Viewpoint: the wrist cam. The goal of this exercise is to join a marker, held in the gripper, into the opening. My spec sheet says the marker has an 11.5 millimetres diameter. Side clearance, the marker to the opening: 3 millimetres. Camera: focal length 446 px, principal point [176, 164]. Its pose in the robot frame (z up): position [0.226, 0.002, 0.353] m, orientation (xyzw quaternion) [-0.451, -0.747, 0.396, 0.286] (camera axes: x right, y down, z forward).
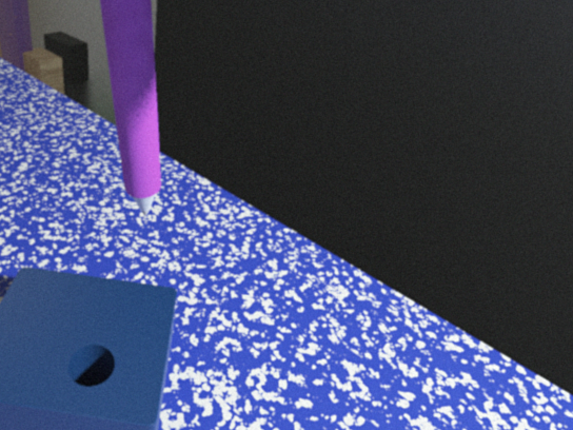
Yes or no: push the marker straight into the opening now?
No. Tilt the marker's top 6 degrees right and 10 degrees away from the camera, pivoting on its bottom. Move the marker 19.0 mm left and 12.0 mm towards the camera. Then slide it straight in.
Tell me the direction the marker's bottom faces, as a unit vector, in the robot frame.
[-0.21, -0.01, -0.98]
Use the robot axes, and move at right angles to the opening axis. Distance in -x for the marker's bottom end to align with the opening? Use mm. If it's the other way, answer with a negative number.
-20.3
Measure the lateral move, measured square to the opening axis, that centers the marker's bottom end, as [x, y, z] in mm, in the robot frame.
[20.3, -9.7, 0.0]
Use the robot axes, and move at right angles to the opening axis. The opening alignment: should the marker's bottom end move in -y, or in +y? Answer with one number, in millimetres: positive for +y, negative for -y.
-9.7
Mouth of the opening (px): [91, 364]
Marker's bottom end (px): [145, 214]
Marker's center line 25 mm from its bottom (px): [140, 158]
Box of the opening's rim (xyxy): [68, 344, 114, 386]
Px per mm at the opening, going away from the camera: 2.4
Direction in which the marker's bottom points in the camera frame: [0.01, 0.74, 0.68]
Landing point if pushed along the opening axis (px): [140, 335]
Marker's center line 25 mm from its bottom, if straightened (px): [148, 149]
